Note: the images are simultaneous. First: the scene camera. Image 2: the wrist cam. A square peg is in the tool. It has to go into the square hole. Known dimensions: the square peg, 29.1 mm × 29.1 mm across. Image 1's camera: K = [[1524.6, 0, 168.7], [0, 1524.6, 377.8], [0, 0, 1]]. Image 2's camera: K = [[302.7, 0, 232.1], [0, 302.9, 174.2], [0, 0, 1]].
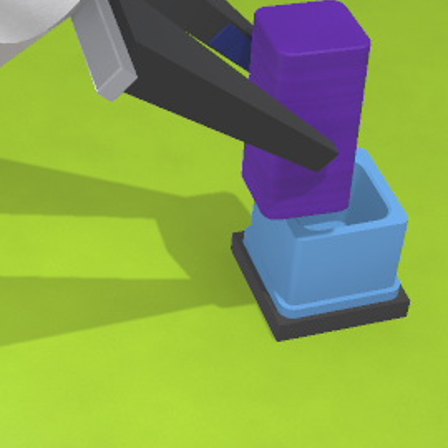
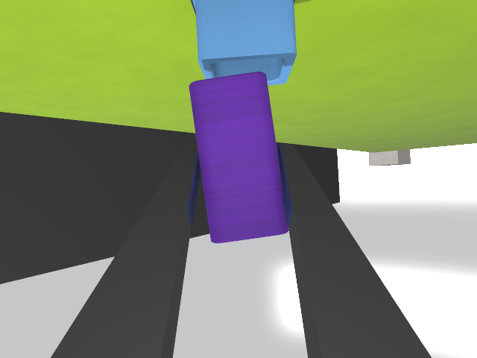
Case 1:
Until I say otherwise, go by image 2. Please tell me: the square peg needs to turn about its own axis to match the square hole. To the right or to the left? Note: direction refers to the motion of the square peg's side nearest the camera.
left
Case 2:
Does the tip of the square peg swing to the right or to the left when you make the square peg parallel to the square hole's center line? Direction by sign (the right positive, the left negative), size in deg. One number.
5.2
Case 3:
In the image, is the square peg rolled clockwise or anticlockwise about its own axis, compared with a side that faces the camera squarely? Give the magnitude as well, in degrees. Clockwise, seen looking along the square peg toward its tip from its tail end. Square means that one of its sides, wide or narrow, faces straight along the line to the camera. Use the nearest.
0.8° clockwise
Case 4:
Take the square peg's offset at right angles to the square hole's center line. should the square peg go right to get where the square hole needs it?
yes
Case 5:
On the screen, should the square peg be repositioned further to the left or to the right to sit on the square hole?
It should be repositioned further to the right.
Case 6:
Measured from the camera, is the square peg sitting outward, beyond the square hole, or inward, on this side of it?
Inward
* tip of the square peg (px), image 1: (294, 190)
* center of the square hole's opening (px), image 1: (332, 192)
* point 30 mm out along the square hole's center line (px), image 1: (344, 120)
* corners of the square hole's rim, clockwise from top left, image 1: (271, 170), (357, 156), (394, 215), (305, 231)
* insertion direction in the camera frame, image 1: [-0.05, 0.68, 0.73]
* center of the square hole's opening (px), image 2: (247, 73)
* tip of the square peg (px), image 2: (228, 87)
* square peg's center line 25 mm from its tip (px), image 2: (236, 148)
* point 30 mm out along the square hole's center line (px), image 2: (250, 138)
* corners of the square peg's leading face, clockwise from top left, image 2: (188, 81), (265, 70), (259, 92), (198, 101)
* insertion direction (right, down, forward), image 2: [-0.05, -1.00, 0.01]
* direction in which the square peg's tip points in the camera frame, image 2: [-0.14, -0.99, 0.01]
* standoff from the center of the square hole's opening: 11.4 mm
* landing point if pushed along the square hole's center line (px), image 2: (226, 59)
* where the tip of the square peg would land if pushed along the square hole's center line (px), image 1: (290, 217)
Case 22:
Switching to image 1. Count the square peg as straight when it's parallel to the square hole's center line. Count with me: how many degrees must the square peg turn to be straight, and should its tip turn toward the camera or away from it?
4.9 degrees, away from the camera.
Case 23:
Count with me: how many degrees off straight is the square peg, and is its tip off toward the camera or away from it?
4.9 degrees, toward the camera.
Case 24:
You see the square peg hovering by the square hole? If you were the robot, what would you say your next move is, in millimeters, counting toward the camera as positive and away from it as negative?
-15.5 mm
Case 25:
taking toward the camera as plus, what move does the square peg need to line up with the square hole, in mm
-15.5 mm
